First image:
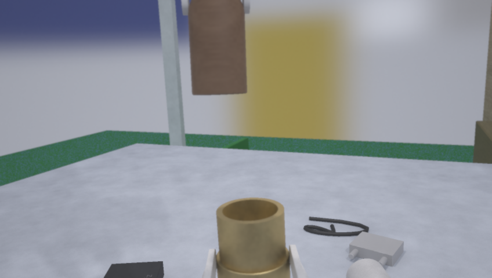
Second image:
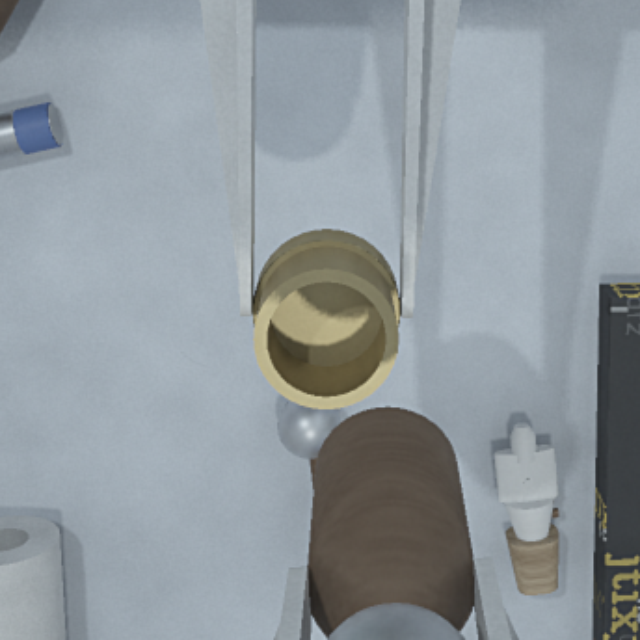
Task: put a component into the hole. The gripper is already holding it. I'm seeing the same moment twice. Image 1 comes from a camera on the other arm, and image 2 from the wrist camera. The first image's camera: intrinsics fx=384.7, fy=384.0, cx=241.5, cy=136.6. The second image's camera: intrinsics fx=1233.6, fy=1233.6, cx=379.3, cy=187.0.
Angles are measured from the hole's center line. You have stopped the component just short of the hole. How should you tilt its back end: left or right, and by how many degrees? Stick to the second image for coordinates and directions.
Right, 2°
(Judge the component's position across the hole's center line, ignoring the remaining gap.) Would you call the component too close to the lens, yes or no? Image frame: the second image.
No
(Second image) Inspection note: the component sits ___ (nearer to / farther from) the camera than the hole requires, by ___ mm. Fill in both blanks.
Farther from, 7.8 mm
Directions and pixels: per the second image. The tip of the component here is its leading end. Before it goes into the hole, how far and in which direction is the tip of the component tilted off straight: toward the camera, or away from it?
3° toward the camera
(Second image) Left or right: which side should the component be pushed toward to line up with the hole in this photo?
left
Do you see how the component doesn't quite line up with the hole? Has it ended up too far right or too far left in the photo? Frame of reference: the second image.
It's ended up too far right.
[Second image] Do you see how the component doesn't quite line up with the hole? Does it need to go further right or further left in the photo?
It needs to go further left.
